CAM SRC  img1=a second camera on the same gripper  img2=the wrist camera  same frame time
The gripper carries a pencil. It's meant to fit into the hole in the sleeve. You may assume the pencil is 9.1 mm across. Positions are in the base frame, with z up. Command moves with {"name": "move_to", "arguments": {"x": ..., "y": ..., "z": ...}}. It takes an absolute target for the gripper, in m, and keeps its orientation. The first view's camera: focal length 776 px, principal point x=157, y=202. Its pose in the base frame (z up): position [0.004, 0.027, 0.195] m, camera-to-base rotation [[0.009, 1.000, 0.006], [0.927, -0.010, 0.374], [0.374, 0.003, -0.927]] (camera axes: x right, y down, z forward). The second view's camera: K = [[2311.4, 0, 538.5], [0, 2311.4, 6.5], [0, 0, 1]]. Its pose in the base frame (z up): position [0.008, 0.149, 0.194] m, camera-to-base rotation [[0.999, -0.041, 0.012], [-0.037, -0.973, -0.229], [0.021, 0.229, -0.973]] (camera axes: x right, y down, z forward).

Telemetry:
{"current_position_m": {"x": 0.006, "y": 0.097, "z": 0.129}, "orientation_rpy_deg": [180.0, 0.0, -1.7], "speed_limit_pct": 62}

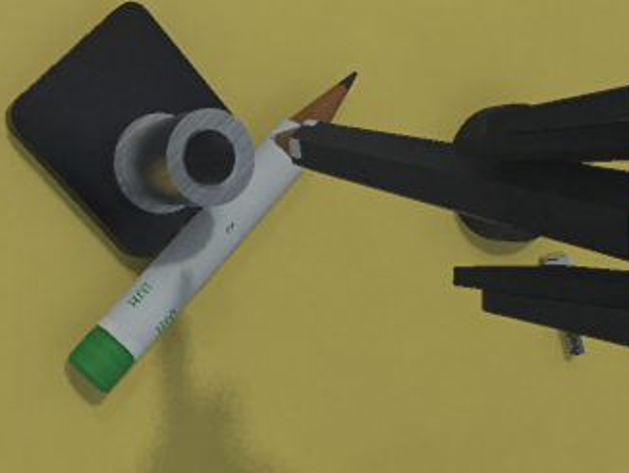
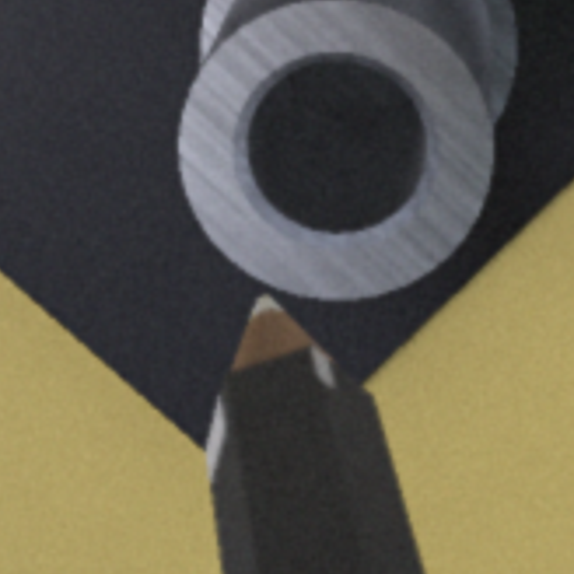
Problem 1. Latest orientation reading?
[180.0, 0.0, -1.7]
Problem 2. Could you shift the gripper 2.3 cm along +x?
{"name": "move_to", "arguments": {"x": 0.029, "y": 0.097, "z": 0.129}}
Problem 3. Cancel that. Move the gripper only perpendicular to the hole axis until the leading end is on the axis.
{"name": "move_to", "arguments": {"x": 0.008, "y": 0.098, "z": 0.129}}
